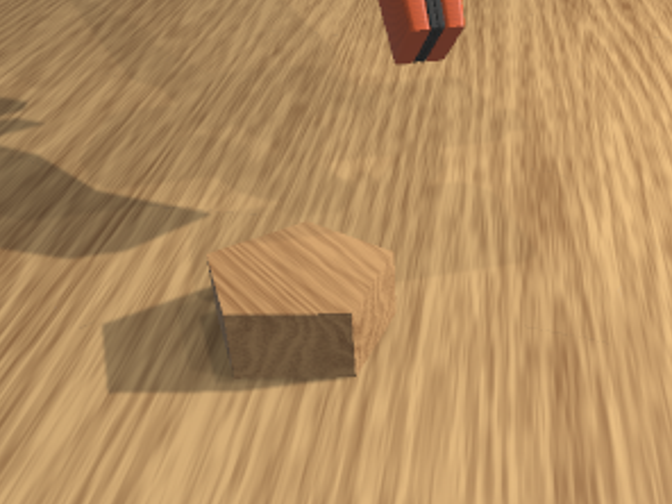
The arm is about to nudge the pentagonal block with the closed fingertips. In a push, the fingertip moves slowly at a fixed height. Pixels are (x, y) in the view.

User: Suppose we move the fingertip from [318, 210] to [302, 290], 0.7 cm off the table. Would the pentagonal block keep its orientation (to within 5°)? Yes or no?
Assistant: Yes

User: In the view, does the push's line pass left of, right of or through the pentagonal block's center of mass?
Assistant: Through it

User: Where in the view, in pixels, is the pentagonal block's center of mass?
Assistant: [300, 300]

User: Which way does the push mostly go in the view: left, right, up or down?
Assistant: down
